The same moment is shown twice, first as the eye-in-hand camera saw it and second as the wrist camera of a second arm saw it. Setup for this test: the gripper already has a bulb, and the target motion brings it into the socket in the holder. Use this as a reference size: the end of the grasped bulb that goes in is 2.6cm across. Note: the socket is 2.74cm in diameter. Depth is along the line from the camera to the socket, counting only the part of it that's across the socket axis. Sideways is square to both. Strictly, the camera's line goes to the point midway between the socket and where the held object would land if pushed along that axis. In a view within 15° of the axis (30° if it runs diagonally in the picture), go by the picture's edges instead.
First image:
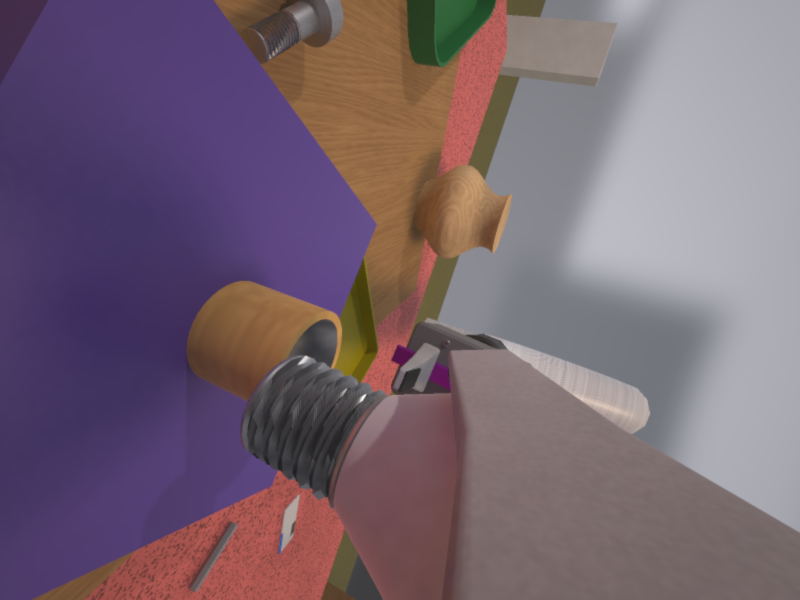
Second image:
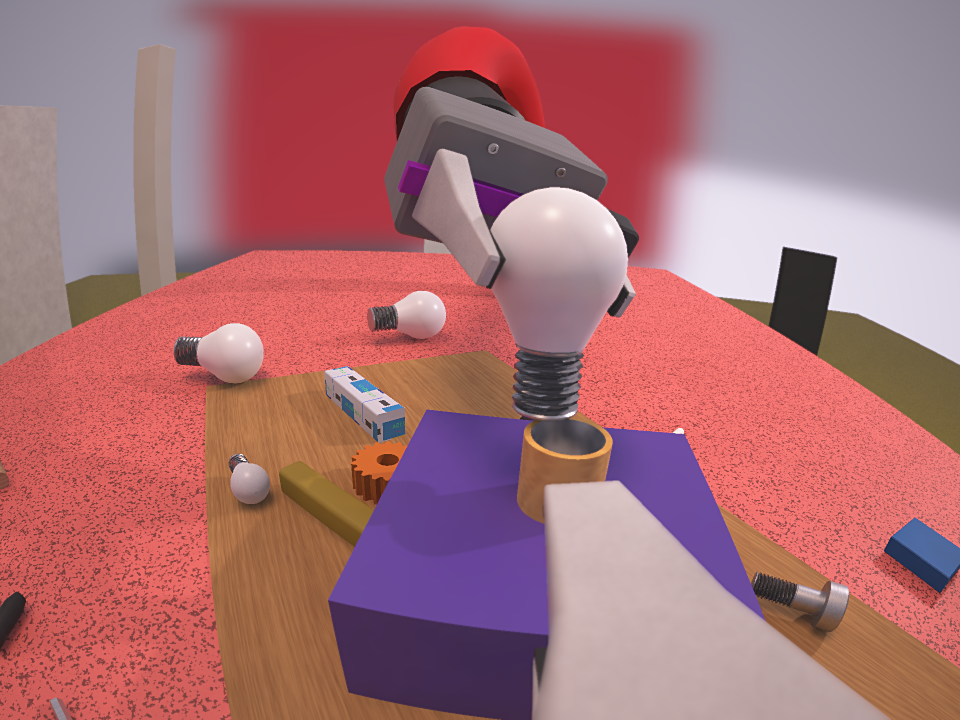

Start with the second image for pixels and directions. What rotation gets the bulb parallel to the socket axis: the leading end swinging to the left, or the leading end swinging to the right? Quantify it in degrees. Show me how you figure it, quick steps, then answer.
Leading end at (544, 409)
50 mm back along its center line: (554, 278)
If it were straight, that would be at (558, 279)
The difference has a component of 4.0 px to the left
At about 2.82 px/mm, that's 4.0 / 2.82 = 1.4 mm
Its rear end leans asin(1.4 / 50) = 2° that way, so its leading end points to the right
=> 2° left
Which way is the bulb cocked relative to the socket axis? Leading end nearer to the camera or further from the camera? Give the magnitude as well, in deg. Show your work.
If it were straight, the bulb would be seen about 65° from end-on
It's seen about 69° from end-on
Its rear end leans 69 - 65 = 4° further from the camera, so its leading end points nearer to the camera
=> 4° nearer
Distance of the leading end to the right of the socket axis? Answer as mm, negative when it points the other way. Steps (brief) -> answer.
Leading end at (544, 409), socket at (568, 435)
Gap along the axis ≈ 3.0 mm
Pushed straight in, it lands at (543, 416)
Its miss has a component of 26.9 px to the left
Scale that way ≈ 2.68 px/mm
Offset = 26.9 / 2.68 = 10.0 mm
=> -10.0
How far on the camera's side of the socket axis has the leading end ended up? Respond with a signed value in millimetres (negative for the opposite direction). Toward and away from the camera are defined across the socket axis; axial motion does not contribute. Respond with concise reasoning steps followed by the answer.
The second image: leading end at (544, 409), socket at (568, 435)
The first image: leading end at (280, 401), socket at (311, 364)
Let g be the gap along the axis, d the offset away from the second image's camera, and s the offset to the right in the second image
s ≈ -10.0 mm
In the second image it looks 8.8 mm out along the axis: 0.88 g + 0.47 d + 0.01 s = 8.8
In the first image it looks -2.9 mm out along the axis: 0.9 g - 0.44 d - 0.03 s = -2.9
Solving: g = 3.0 mm, d = 13.4 mm
=> -13.4
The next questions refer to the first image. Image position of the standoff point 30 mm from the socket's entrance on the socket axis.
(406, 406)
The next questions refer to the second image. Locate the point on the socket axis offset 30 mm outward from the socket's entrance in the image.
(579, 357)
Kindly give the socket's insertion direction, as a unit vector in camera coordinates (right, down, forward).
[-0.05, 0.94, 0.35]
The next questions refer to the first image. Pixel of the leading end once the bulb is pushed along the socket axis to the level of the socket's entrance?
(270, 397)
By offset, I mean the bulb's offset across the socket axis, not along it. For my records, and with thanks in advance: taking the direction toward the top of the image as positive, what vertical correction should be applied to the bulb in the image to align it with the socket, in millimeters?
+11.8 mm
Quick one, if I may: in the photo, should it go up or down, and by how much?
Up, 11.8 mm
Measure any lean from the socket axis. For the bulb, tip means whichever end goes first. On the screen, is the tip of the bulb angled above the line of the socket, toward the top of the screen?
Yes
